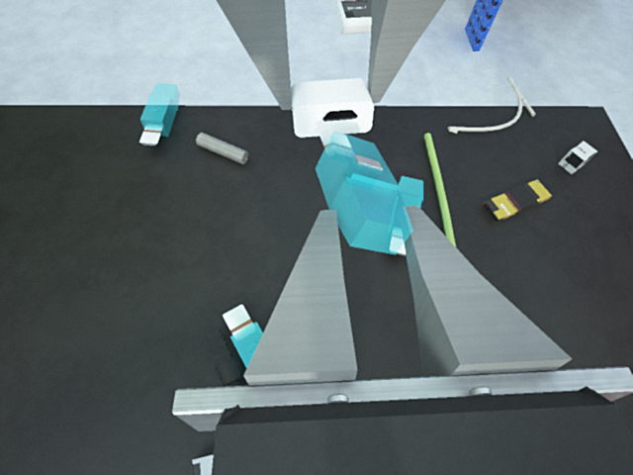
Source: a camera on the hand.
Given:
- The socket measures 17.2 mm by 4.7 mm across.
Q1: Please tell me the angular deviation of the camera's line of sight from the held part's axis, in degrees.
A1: 31.4°

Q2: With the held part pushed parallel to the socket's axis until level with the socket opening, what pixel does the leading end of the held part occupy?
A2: x=329, y=109

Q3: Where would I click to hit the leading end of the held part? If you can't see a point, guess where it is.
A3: x=334, y=134

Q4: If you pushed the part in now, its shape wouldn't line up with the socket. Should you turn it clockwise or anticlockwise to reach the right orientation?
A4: Turn it anticlockwise.

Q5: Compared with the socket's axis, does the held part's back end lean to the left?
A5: No

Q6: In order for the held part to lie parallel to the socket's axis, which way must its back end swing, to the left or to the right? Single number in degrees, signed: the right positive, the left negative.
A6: -6.6

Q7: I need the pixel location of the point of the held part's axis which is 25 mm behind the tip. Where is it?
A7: x=347, y=163

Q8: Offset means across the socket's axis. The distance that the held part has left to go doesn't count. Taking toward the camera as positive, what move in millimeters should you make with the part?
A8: -5 mm

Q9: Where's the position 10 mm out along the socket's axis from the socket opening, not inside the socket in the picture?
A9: x=343, y=126

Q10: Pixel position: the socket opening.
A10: x=340, y=115

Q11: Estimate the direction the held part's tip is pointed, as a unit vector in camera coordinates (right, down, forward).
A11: [-0.19, -0.68, 0.71]

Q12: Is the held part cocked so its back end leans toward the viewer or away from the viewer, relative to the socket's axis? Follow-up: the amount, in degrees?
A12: Toward, 5.1°

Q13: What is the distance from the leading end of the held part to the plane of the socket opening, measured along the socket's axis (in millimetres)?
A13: 22 mm
